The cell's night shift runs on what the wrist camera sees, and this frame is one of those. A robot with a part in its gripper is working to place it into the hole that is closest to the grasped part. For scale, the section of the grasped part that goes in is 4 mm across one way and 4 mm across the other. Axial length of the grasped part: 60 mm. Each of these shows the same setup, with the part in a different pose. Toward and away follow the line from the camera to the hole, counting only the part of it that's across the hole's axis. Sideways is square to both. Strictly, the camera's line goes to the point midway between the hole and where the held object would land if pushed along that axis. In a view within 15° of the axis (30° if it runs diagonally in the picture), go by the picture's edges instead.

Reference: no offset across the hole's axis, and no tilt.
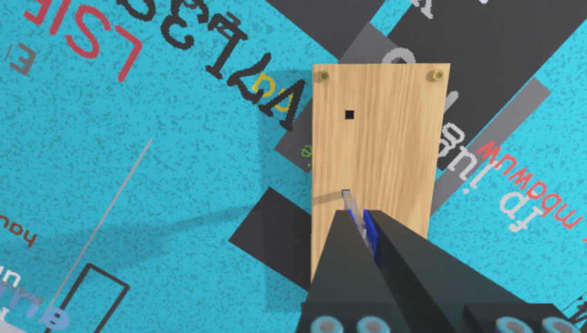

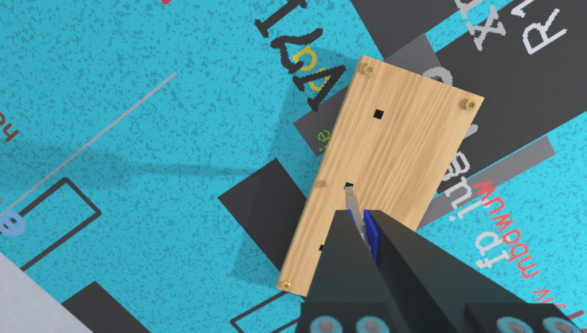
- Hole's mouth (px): (348, 186)
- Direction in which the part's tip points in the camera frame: [0.04, -0.38, 0.92]

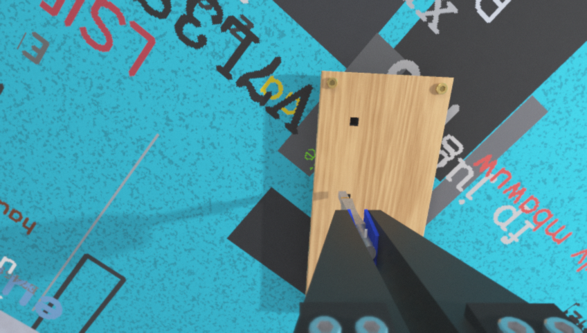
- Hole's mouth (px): (346, 197)
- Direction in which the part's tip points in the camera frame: [-0.04, -0.31, 0.95]

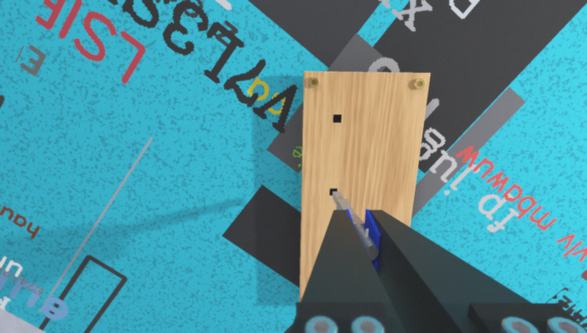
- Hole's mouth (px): (333, 191)
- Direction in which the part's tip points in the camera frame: [-0.11, -0.30, 0.95]

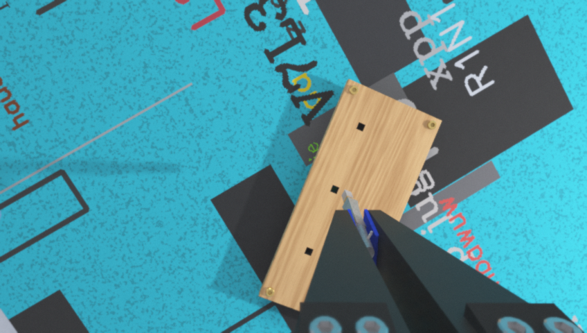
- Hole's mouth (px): (334, 189)
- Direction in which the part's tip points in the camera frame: [0.01, -0.32, 0.95]
